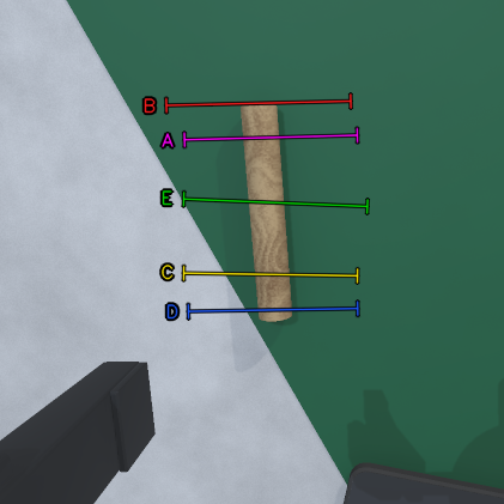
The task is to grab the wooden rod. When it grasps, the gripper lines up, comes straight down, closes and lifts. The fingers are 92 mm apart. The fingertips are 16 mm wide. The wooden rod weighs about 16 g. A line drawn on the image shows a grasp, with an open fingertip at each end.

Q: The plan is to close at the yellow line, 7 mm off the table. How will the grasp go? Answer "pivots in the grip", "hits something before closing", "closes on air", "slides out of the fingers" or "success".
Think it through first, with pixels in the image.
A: Open fingertips: [183, 273] and [357, 275]
Way in: clear.
The fingers overlap it by 10 mm from their tips.
Width at the pads: 18 mm
Once gripped, the pads press on it head-on.
Weight: about 16 g
Center of mass: [267, 215], 32 mm horizontally from the middle of where it's gripped
The pads can hold that.
Answer: success
